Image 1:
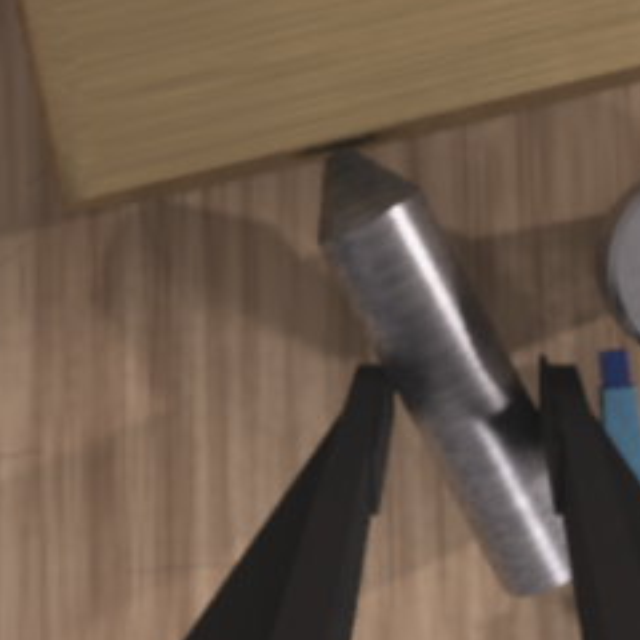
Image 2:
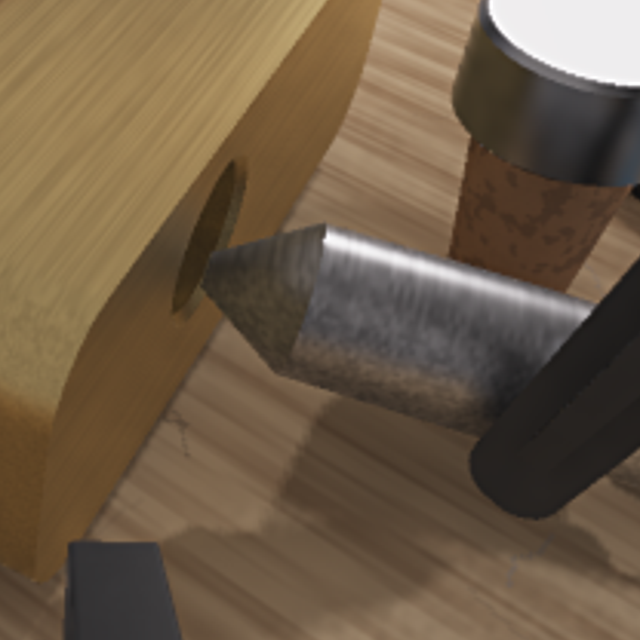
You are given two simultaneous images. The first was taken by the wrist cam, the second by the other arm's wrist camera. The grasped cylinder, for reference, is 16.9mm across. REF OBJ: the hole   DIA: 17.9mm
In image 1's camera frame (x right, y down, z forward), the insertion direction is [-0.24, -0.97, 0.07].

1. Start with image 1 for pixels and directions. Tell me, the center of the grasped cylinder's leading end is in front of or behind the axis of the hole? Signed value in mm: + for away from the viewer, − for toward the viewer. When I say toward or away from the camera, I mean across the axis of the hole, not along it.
+2.4

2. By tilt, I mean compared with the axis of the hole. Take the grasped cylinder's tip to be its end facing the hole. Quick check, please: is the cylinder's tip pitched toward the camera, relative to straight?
Yes

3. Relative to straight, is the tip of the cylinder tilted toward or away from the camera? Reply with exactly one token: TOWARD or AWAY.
TOWARD
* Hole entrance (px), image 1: (348,143)
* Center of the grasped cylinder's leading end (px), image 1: (336,152)
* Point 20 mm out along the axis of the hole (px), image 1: (381,281)
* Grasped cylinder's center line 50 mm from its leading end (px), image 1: (495,452)
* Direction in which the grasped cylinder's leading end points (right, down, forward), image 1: [-0.46, -0.89, -0.06]
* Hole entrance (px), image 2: (210,240)
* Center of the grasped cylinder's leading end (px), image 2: (205,269)
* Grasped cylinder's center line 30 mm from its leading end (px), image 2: (487,355)
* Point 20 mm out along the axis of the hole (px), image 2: (395,310)
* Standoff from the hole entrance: 0.7 mm
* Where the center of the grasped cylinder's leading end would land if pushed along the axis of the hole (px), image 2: (199,267)
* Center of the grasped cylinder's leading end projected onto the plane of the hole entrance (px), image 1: (335,147)
